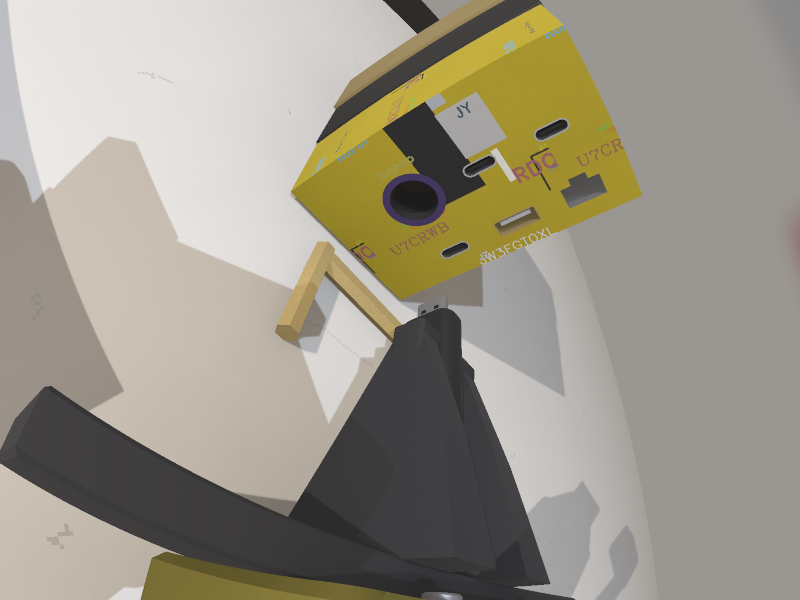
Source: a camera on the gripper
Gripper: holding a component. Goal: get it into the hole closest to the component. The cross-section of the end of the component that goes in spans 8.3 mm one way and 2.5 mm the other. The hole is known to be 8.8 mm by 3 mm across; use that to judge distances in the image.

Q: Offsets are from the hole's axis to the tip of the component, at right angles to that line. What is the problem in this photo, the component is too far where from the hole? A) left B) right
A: A
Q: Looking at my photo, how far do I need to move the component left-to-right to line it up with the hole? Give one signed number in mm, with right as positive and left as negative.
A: +5.2 mm
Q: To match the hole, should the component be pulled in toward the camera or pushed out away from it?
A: Pushed out
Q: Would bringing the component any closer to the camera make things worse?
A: Yes
